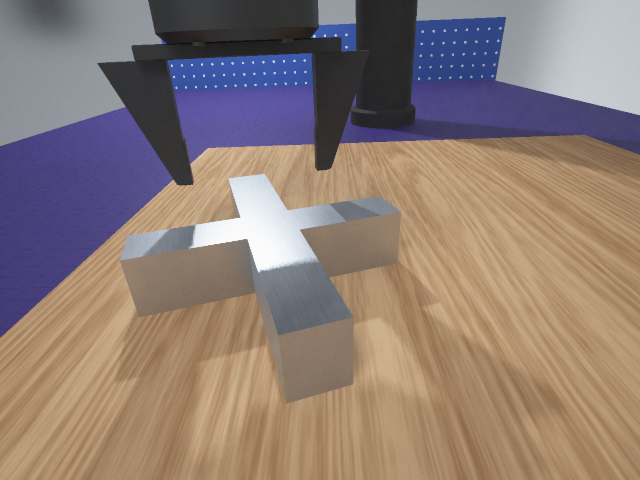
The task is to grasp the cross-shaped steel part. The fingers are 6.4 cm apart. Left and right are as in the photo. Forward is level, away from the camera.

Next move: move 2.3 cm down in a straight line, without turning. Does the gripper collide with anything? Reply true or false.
false
